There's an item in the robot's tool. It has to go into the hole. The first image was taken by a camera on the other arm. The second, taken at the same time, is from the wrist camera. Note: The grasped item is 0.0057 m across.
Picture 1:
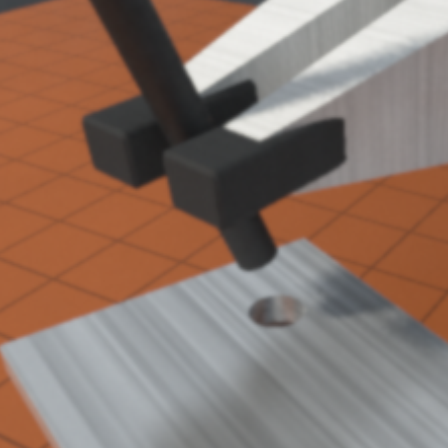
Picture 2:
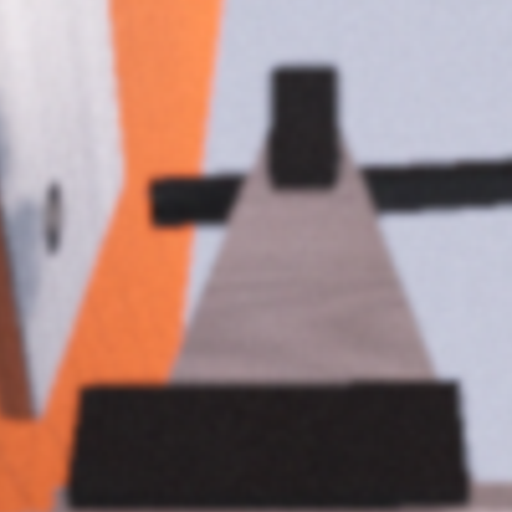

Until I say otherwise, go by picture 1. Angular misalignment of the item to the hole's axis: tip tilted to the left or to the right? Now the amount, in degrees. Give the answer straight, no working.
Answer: Right, 19°
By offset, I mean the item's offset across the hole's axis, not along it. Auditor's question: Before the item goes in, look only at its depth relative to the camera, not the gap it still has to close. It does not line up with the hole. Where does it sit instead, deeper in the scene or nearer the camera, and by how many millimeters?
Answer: Nearer the camera, 1.6 mm
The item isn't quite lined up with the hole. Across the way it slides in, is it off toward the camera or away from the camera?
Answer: toward
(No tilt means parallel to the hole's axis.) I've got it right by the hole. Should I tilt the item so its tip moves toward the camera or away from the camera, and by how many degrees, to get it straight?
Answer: Tip toward the camera, 3°
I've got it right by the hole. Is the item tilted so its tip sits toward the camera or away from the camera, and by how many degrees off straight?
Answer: Tip away from the camera, 3°
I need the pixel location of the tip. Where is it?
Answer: (257, 256)
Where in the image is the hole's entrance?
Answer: (276, 310)
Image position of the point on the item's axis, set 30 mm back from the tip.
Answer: (143, 42)
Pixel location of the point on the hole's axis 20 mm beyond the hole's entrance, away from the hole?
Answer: (266, 179)
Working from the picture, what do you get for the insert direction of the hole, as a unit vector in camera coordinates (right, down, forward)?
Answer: [-0.02, 0.83, 0.56]
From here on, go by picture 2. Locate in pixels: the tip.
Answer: (151, 203)
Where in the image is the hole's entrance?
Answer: (53, 218)
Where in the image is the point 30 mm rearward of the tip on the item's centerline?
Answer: (424, 187)
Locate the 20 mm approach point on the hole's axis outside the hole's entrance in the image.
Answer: (246, 223)
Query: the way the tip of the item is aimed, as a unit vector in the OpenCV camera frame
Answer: [-0.96, 0.05, -0.27]
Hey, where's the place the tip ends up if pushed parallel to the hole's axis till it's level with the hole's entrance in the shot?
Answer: (58, 201)
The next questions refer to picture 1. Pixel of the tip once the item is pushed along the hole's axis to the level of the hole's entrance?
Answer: (263, 318)
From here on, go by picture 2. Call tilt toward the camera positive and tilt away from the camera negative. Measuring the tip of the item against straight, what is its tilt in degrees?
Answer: +19°
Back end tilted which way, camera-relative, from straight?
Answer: Away from the camera.
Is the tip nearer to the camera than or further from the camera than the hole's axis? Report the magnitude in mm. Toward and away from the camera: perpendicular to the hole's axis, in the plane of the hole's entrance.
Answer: Further, 1.8 mm
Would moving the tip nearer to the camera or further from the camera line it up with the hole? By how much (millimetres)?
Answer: Nearer, 1.8 mm
